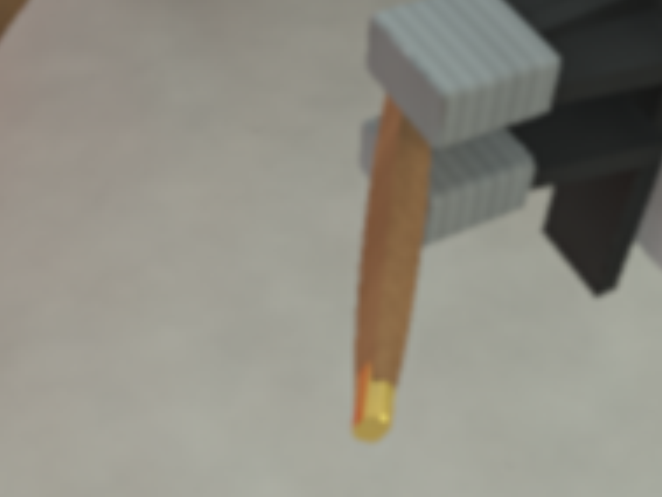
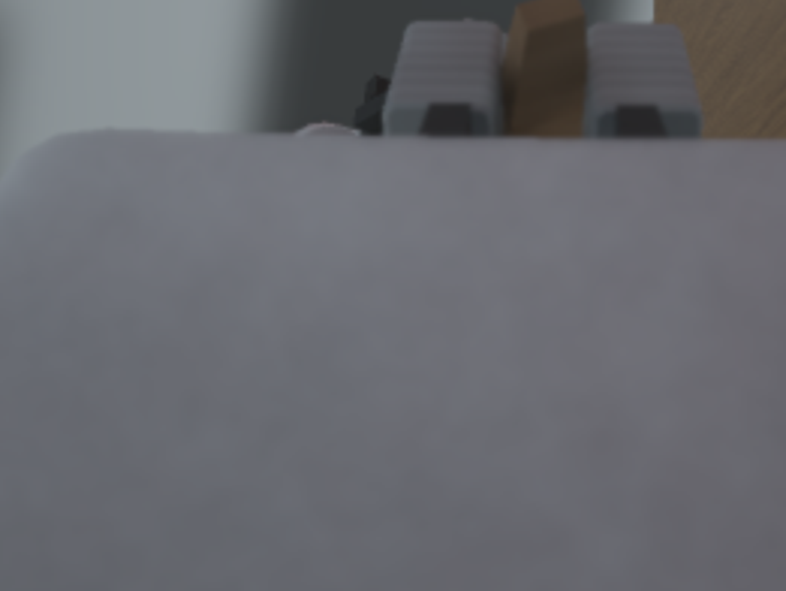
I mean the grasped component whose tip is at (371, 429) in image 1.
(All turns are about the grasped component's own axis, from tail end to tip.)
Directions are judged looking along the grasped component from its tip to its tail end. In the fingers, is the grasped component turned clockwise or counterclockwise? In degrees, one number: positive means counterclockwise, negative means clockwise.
-20
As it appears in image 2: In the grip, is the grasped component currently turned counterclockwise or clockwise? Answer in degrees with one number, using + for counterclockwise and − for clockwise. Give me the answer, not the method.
20
